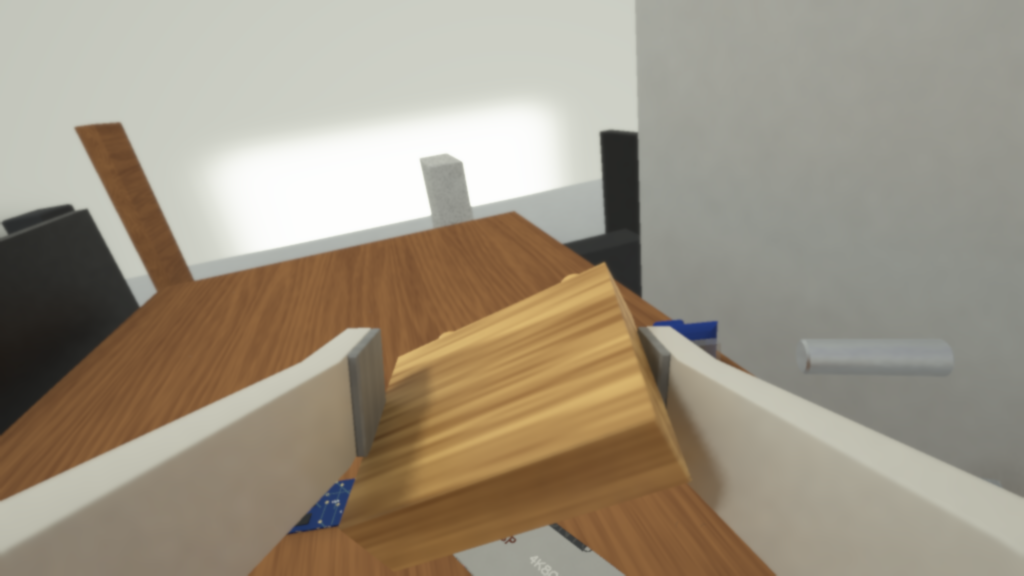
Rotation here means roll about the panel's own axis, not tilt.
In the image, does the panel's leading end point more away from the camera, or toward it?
away

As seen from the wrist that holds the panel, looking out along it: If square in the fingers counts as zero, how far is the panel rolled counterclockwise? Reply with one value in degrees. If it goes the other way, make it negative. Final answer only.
29

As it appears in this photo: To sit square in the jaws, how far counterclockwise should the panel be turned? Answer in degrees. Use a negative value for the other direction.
-29
